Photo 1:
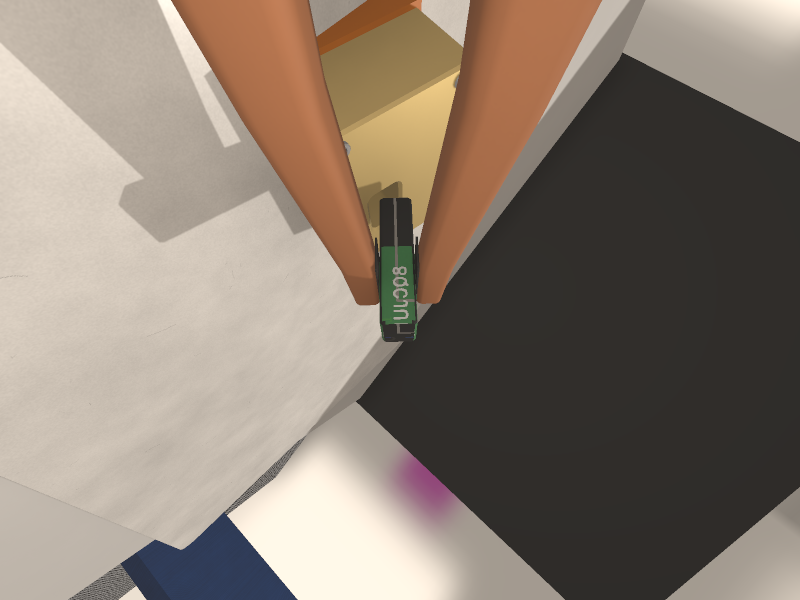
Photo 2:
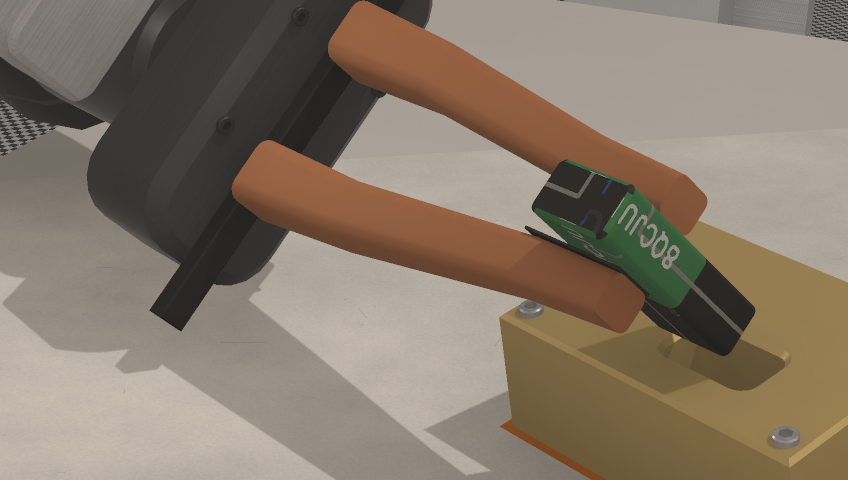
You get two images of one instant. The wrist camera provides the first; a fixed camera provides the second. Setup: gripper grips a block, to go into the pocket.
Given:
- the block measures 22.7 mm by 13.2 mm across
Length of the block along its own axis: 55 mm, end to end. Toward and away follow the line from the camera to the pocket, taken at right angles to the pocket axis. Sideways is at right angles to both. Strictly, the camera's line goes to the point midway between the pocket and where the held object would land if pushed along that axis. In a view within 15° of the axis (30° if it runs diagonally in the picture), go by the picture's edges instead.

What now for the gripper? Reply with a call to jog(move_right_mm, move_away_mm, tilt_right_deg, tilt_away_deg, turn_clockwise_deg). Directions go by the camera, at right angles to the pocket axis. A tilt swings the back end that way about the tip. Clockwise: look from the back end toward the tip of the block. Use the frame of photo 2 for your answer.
jog(3.2, -3.1, 26, 24, -1)
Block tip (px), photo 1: [395, 213]
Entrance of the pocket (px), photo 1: [386, 208]
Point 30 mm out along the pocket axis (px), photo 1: [426, 255]
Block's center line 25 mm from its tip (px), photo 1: [397, 264]
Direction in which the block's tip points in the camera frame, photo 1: [-0.03, -0.91, 0.41]
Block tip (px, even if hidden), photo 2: [707, 318]
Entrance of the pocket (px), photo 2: [723, 353]
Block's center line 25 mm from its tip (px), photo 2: [651, 265]
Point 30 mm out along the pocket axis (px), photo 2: [717, 238]
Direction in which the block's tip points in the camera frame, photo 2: [0.58, 0.48, 0.66]
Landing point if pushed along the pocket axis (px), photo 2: [708, 345]
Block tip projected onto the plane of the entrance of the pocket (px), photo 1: [385, 202]
